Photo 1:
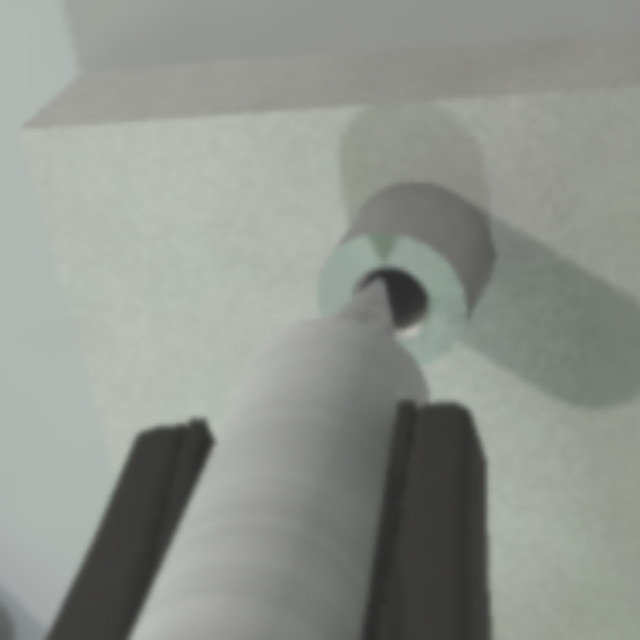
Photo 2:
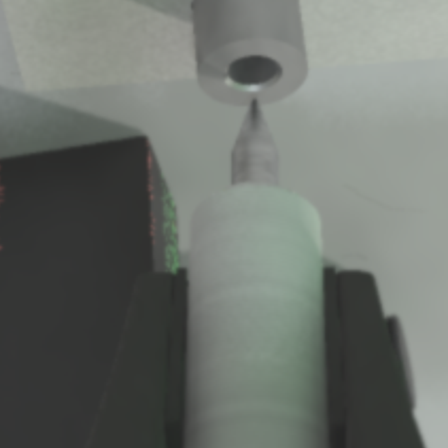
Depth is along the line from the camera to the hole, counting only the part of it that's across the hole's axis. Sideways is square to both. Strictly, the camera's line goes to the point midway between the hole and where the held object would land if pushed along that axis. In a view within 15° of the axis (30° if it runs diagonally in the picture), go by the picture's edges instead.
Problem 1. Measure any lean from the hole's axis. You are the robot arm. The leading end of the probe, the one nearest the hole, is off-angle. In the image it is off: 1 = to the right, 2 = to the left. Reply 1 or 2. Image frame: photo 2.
1
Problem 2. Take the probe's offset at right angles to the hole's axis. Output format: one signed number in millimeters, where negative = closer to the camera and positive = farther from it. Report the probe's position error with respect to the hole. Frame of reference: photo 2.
2
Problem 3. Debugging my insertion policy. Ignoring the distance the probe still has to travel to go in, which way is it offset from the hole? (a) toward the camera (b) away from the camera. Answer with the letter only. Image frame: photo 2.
b
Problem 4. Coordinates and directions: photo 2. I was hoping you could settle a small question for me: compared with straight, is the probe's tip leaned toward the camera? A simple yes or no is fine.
No
